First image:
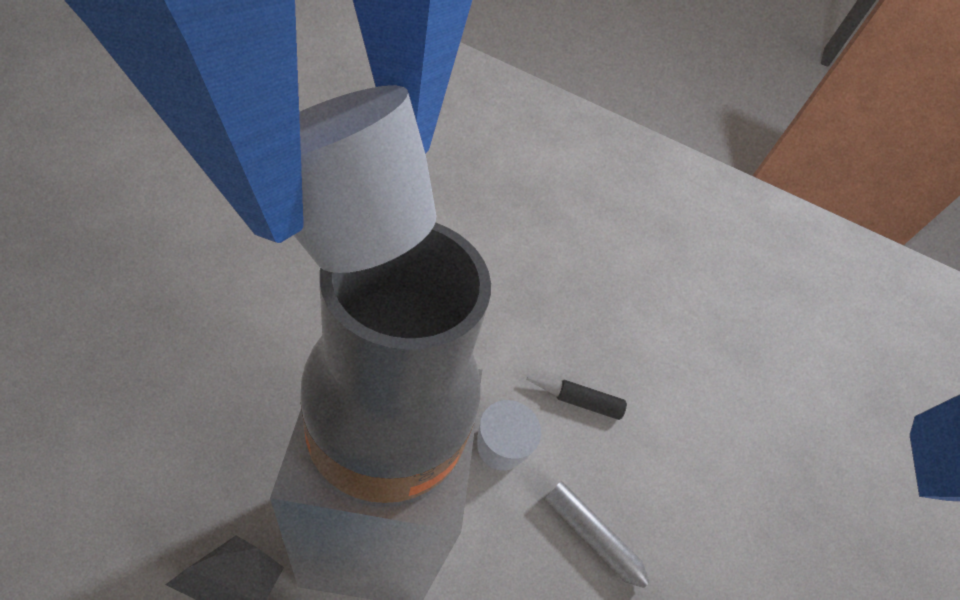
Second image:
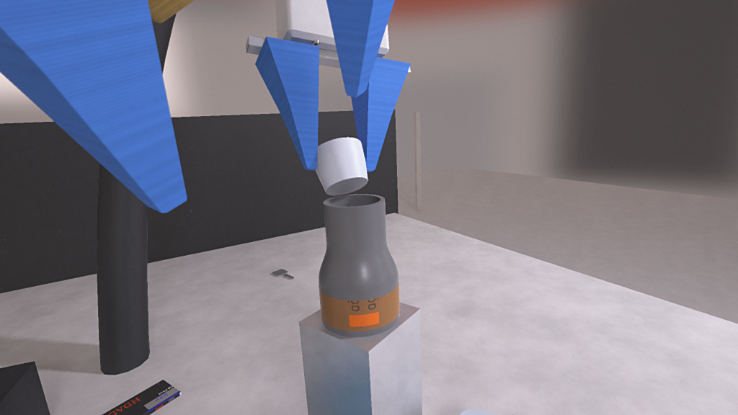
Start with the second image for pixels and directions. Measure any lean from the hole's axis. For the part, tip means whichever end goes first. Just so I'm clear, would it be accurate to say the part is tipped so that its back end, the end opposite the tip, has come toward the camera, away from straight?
No
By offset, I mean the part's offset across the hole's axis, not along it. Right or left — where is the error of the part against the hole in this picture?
Left
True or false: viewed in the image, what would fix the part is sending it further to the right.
True
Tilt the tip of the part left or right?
Left
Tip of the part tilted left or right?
Right
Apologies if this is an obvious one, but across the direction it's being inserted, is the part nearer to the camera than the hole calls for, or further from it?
further
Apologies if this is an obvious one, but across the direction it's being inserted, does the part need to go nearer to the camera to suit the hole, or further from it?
nearer
